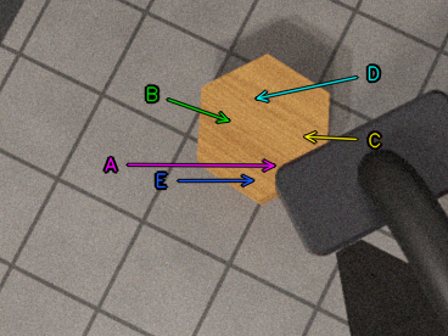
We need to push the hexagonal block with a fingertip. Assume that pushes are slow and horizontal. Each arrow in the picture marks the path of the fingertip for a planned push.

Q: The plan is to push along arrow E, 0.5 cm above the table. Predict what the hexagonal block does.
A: It slides, and turns counterclockwise by about 20° (seen from above).
